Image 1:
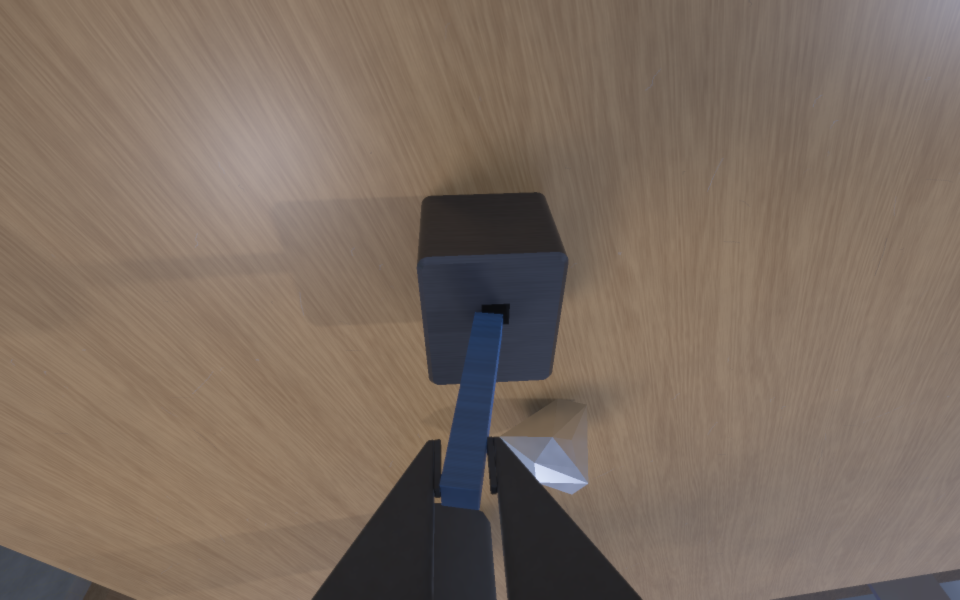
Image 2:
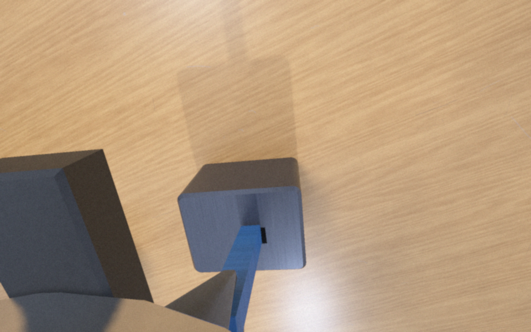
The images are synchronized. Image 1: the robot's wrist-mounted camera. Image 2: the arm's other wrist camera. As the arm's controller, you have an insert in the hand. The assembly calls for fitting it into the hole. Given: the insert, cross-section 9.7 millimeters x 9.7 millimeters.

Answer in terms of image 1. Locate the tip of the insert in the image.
(488, 323)
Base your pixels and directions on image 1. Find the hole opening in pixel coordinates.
(495, 314)
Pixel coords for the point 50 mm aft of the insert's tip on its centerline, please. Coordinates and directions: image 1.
(468, 446)
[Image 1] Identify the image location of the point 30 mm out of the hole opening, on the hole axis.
(504, 379)
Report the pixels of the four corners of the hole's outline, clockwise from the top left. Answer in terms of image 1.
(481, 304), (510, 303), (508, 324), (481, 325)
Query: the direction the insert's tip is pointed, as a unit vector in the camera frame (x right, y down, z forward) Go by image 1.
[0.13, -0.63, 0.77]
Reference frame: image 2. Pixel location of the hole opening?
(256, 235)
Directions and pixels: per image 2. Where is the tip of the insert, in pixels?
(251, 234)
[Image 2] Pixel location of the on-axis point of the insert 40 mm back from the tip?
(237, 280)
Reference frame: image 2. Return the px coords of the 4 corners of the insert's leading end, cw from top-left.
(241, 225), (260, 224), (261, 242), (243, 243)
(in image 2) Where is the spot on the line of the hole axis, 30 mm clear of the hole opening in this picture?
(249, 278)
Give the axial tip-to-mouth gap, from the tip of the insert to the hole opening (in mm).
2.0 mm
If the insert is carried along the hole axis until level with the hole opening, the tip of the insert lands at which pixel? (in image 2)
(252, 232)
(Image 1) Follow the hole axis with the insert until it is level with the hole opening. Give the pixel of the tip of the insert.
(488, 319)
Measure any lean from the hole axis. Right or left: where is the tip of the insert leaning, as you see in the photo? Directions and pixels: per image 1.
right
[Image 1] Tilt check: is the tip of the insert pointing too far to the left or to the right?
right
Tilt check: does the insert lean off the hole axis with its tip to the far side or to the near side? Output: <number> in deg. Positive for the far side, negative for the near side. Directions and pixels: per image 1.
2
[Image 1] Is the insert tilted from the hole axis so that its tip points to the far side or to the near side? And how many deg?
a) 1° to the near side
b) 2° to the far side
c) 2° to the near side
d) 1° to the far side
b
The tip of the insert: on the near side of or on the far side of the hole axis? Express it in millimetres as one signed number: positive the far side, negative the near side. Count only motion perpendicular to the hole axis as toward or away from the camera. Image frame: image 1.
1.9
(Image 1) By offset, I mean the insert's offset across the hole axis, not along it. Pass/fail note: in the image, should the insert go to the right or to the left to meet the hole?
To the right
